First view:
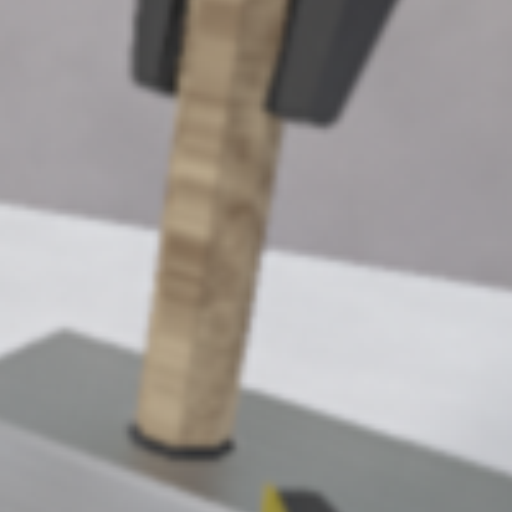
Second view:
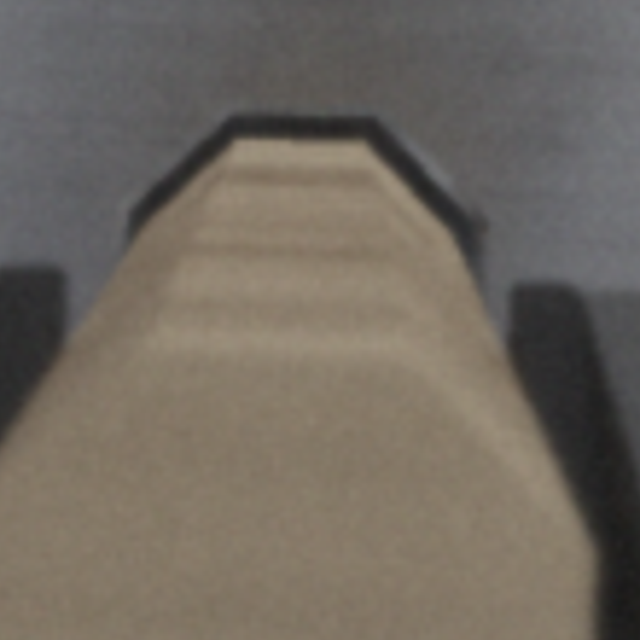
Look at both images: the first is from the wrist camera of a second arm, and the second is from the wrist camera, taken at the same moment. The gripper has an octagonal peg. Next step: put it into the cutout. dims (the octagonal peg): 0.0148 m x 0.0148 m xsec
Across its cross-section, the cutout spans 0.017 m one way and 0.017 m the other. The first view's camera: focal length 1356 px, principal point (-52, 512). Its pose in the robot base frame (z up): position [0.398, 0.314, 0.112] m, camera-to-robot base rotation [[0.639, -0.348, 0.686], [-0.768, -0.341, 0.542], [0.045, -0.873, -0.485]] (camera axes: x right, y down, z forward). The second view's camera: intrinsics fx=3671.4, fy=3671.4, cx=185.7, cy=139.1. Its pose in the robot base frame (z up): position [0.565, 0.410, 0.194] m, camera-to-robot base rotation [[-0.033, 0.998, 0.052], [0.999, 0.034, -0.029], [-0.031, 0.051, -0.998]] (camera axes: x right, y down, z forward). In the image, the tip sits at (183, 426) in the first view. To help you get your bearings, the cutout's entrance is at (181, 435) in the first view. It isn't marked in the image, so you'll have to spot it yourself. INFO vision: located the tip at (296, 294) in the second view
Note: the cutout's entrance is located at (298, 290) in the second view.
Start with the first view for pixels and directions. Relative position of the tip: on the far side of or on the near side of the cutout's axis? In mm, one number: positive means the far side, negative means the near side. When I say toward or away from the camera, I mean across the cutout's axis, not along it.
0.0

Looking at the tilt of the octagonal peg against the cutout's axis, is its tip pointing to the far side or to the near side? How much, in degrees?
0 degrees
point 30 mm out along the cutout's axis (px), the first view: (206, 261)
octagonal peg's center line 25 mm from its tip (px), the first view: (205, 281)
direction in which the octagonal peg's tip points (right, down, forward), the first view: [-0.05, 0.87, 0.49]
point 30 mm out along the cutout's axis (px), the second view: (298, 358)
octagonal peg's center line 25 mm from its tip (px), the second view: (291, 350)
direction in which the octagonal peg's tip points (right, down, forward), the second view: [0.04, -0.05, 1.00]
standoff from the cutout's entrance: 1.7 mm
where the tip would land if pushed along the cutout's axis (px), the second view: (296, 291)
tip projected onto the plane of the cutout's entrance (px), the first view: (182, 435)

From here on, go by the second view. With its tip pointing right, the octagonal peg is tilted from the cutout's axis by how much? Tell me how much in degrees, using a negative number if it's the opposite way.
0
